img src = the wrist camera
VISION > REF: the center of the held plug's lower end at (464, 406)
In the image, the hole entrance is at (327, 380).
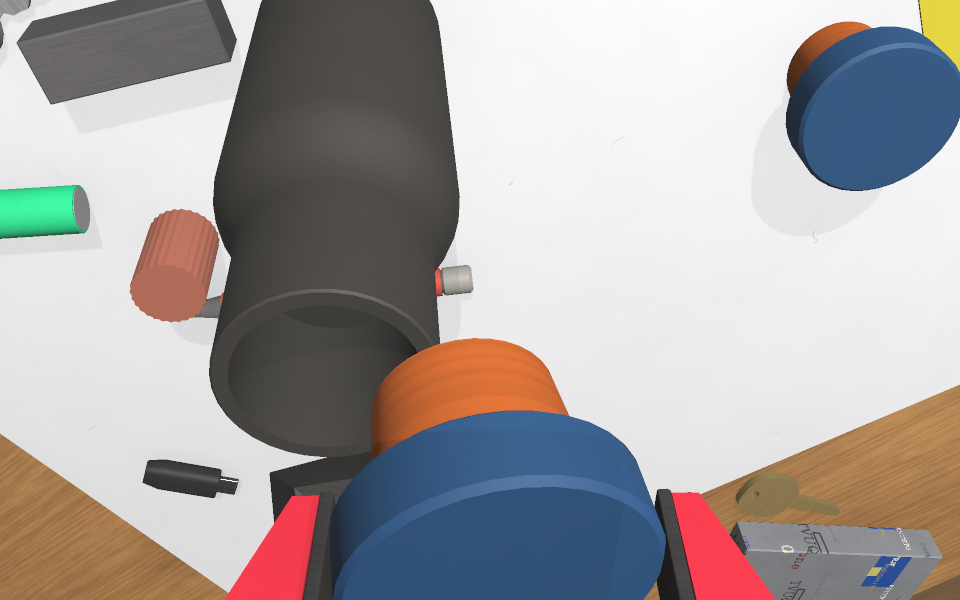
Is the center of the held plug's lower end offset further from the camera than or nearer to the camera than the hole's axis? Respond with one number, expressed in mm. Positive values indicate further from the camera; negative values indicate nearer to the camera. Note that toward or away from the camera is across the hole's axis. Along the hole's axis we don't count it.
-3.1

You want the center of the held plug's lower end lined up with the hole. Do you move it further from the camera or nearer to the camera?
Further

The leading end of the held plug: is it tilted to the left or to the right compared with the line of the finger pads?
Left

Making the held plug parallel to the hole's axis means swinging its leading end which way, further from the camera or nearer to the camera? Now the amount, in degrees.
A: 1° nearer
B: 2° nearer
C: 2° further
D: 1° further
C

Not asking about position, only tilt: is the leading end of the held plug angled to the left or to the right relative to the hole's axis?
Left

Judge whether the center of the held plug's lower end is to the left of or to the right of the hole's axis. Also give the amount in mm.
21.8 mm right

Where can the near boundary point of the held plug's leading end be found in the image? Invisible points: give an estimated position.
(468, 338)

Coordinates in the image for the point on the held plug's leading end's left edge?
(371, 415)

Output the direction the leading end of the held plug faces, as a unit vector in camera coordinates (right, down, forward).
[-0.17, -0.64, 0.75]

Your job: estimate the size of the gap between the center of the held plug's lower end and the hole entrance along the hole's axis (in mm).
9.8

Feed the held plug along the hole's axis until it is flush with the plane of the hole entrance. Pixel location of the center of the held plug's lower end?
(460, 364)

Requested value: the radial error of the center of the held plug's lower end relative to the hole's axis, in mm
22.0
